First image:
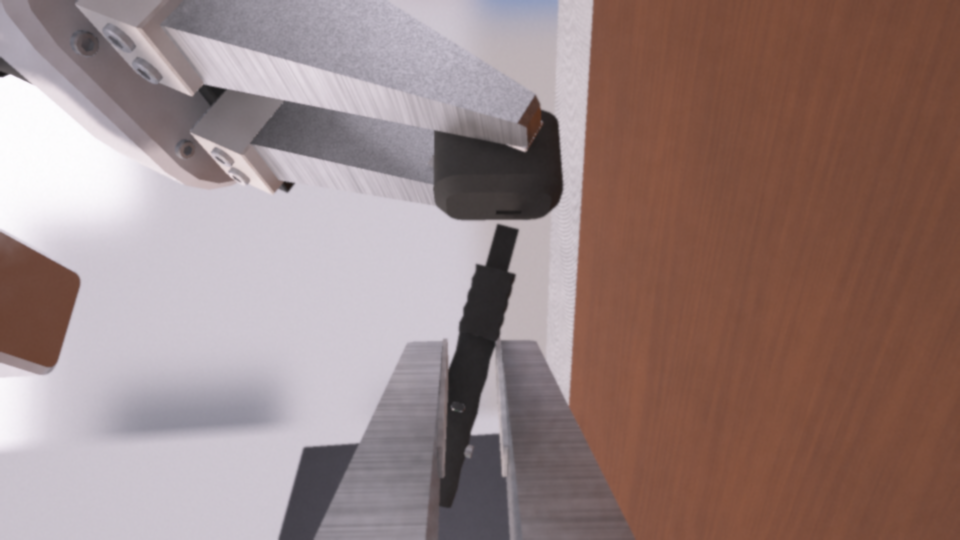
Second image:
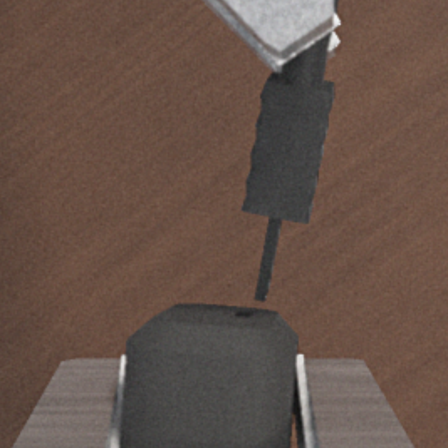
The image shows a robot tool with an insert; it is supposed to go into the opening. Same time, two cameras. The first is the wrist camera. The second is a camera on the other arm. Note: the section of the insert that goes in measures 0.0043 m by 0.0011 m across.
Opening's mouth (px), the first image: (508, 212)
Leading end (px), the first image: (508, 227)
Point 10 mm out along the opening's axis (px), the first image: (510, 261)
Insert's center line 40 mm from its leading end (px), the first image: (450, 438)
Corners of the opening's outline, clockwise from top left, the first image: (496, 210), (521, 210), (521, 214), (495, 214)
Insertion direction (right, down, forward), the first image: [-0.02, -0.93, 0.36]
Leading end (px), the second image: (262, 293)
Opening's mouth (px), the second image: (243, 314)
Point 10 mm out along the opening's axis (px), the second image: (250, 216)
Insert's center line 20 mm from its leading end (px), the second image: (297, 100)
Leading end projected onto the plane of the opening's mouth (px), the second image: (260, 315)
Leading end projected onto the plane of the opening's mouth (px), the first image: (507, 216)
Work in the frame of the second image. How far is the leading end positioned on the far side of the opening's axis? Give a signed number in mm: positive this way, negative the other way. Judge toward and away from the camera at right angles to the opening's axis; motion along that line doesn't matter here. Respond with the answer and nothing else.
-0.2
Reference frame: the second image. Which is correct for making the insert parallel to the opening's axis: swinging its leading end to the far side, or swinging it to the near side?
Near side
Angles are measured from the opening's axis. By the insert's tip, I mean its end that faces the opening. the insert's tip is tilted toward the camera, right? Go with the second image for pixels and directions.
no
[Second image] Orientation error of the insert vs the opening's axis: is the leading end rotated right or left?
Left
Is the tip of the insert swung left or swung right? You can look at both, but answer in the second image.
It's swung left.
